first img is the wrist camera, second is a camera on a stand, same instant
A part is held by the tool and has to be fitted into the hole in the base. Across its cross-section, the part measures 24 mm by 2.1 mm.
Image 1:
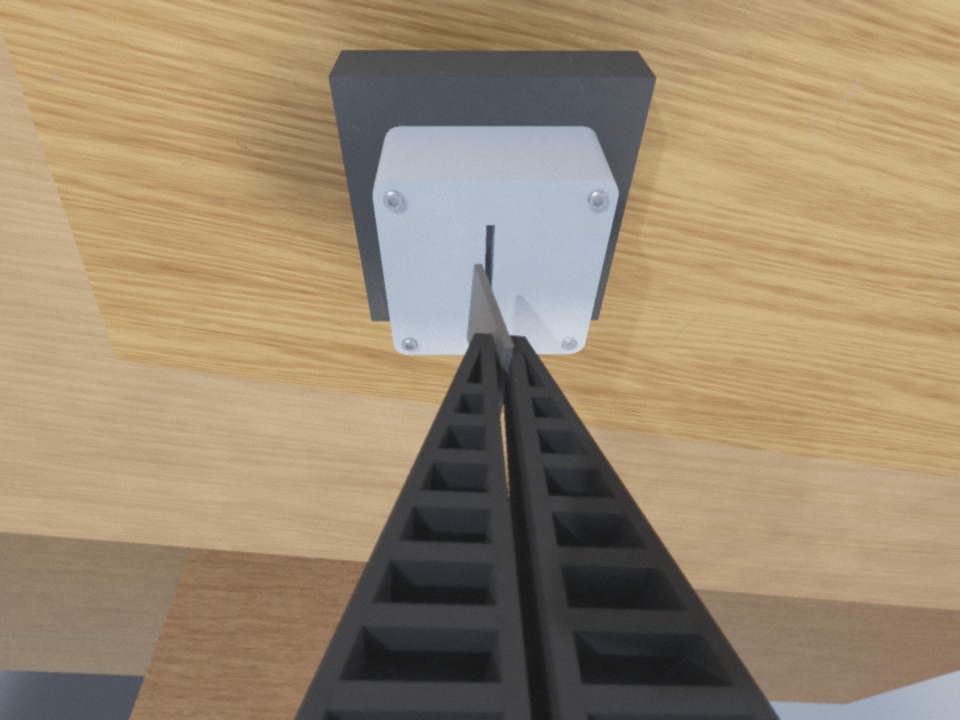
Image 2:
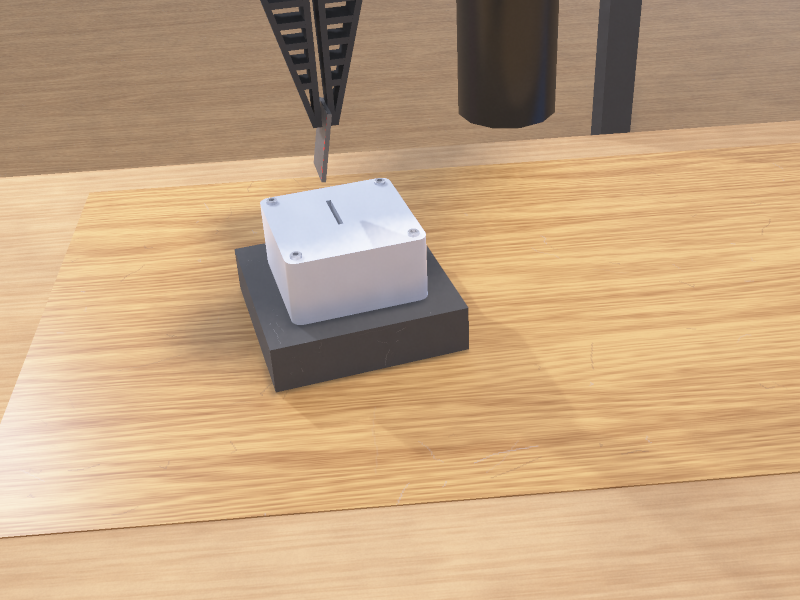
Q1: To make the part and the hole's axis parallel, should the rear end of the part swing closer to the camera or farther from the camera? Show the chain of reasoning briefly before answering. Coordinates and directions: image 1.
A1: If it were straight, the part would be seen about 40° from end-on
It's seen about 38° from end-on
Its rear end leans 40 - 38 = 2° closer to the camera, so its leading end points farther from the camera
So: farther
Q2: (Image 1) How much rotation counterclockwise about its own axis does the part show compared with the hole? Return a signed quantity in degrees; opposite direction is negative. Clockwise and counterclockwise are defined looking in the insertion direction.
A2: -5
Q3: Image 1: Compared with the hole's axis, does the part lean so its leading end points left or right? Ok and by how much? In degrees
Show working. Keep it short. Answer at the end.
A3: Leading end at (473, 302)
30 mm back along its center line: (500, 381)
If it were straight, that would be at (475, 388)
The difference has a component of 24.4 px right
At about 4.45 px/mm, that's 24.4 / 4.45 = 5.5 mm
Its rear end leans asin(5.5 / 30) = 11° that way, so its leading end points left
So: left, 11 degrees
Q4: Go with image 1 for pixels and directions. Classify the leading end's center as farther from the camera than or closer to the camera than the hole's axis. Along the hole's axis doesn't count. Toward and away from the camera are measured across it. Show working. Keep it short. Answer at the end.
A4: Image 1: leading end at (473, 302), hole at (489, 261)
Image 2: leading end at (319, 172), hole at (334, 212)
Let g be the gap along the axis, d the offset away from image 1's camera, and s the offset to the right in image 1
s ≈ -4.8 mm
In image 1 it looks 10.3 mm out along the axis: 0.58 g + 0.81 d + 0.02 s = 10.3
In image 2 it looks 18.4 mm out along the axis: 0.88 g - 0.46 d + 0.13 s = 18.4
Solving: g = 20.6 mm, d = -1.9 mm
So: closer
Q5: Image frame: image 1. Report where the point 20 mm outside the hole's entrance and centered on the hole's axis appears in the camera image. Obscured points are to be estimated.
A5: (492, 305)
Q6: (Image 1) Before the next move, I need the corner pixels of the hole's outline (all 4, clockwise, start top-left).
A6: (486, 225), (495, 225), (492, 294), (484, 294)
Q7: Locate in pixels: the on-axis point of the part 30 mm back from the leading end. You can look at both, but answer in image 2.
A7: (324, 109)
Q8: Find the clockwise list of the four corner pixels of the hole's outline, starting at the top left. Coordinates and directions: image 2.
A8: (325, 200), (330, 200), (343, 223), (338, 224)
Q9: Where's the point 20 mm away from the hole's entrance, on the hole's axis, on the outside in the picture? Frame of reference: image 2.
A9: (331, 173)
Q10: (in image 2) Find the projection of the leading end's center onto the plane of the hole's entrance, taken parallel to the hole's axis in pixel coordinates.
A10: (323, 212)
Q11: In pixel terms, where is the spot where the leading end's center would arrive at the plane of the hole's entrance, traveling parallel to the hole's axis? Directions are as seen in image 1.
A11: (472, 256)
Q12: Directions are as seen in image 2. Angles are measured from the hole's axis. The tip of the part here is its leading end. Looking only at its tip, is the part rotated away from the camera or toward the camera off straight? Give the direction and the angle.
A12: Toward the camera, 5°
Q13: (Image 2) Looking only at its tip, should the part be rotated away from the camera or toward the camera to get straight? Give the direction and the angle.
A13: Away from the camera, 5°
